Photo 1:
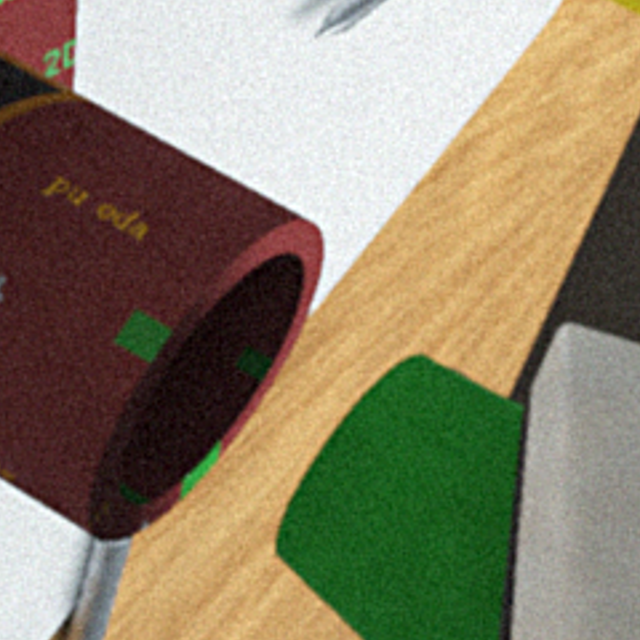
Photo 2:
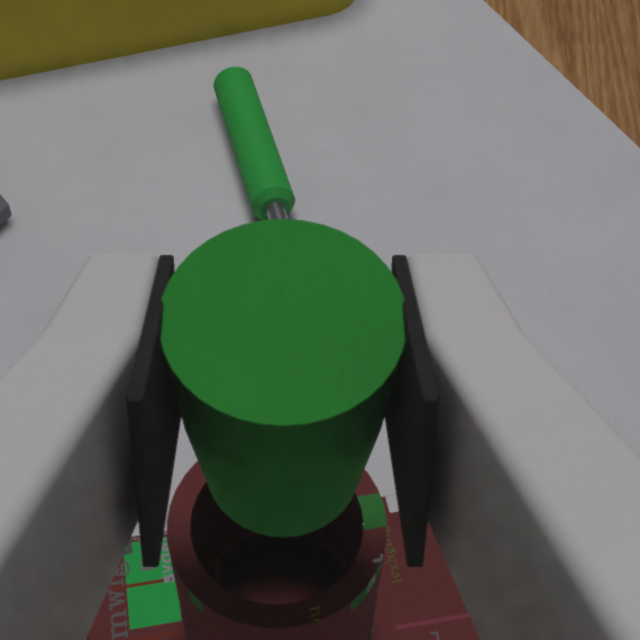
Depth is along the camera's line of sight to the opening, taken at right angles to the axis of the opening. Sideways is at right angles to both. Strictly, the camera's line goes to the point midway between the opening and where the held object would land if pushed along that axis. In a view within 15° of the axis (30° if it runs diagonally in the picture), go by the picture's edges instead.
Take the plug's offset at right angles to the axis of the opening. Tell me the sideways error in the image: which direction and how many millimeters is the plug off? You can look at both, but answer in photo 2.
Right, 1 mm
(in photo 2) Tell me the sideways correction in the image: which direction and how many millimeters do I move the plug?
Left, 1 mm
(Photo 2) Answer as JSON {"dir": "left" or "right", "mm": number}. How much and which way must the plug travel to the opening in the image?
{"dir": "left", "mm": 1}
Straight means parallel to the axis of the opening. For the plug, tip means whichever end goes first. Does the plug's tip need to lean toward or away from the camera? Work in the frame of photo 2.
It needs to lean toward the camera.
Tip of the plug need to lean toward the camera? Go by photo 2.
Yes
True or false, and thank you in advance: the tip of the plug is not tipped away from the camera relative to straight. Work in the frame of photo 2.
False
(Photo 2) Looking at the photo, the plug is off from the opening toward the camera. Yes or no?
No
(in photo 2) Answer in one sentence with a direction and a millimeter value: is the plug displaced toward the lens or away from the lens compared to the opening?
It is displaced 1 mm away from the lens.
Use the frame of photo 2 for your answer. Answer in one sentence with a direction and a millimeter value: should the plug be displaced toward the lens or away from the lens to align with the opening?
It should be displaced 1 mm toward the lens.
